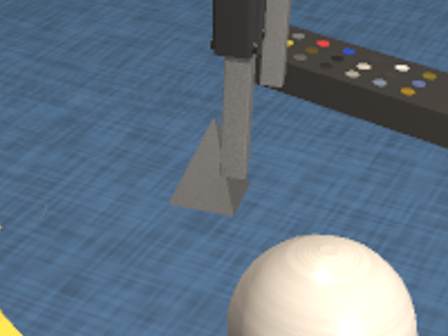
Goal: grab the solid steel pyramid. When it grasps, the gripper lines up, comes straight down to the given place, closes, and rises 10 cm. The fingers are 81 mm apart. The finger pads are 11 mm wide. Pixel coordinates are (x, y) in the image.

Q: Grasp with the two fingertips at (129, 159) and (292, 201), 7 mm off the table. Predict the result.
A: It's held firmly, and lifts cleanly.
